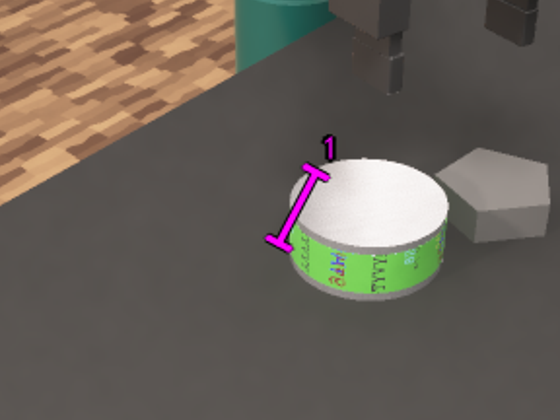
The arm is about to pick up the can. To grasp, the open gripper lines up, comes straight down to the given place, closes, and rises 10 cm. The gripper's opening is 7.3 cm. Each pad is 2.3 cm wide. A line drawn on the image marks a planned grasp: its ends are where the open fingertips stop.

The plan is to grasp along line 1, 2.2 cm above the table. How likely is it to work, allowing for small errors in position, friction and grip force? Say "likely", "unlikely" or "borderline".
unlikely
